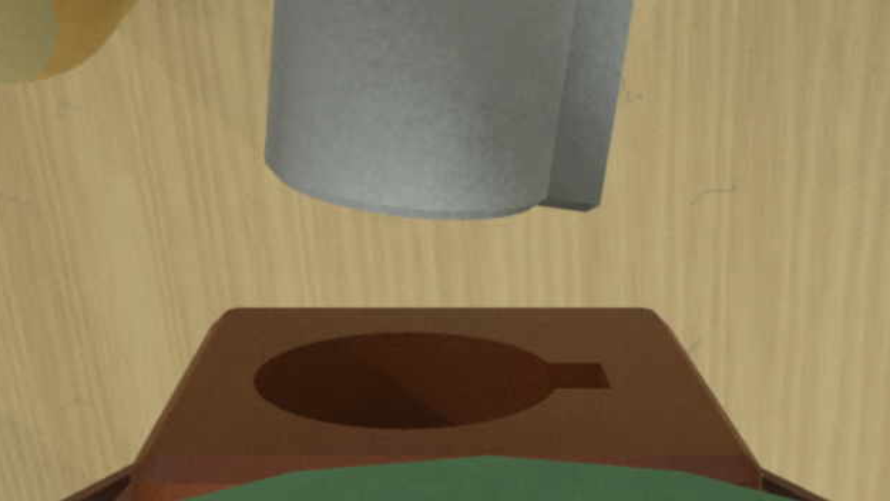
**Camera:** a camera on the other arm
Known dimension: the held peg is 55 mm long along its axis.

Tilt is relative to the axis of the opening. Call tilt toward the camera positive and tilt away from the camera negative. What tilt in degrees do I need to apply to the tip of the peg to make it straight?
+4.2°
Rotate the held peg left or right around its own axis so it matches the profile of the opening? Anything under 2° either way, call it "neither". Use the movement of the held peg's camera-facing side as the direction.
Right
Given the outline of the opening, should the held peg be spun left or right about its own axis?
Right
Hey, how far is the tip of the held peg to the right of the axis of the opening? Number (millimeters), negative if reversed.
0
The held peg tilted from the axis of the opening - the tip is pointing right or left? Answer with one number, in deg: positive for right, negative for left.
-6.1
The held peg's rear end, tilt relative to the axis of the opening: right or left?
Right
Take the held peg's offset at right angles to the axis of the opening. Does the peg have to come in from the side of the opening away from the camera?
Yes
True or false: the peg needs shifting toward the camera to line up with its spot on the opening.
True
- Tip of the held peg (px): (408, 181)
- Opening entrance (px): (406, 375)
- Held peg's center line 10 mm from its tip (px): (418, 81)
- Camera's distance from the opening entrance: 12.1 cm
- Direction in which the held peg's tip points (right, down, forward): [-0.11, 0.92, 0.37]
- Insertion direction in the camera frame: [0.00, 0.95, 0.31]
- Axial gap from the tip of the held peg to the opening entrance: 17 mm
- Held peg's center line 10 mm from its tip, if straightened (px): (407, 79)
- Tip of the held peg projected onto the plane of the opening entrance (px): (408, 342)
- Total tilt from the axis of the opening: 7.5°
